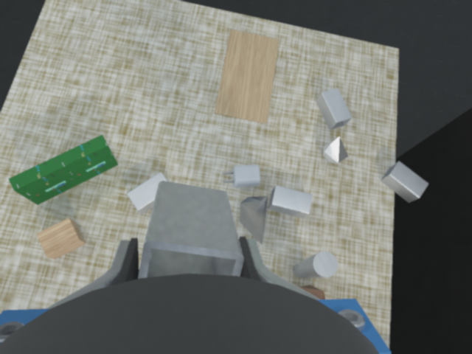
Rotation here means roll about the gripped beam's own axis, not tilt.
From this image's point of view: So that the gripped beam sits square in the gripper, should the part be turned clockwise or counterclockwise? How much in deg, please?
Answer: counterclockwise, 9.8°

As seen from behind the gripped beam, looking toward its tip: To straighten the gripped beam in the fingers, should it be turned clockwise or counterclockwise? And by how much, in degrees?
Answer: counterclockwise, 9.8°

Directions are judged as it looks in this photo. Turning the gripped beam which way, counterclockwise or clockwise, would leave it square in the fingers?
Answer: counterclockwise
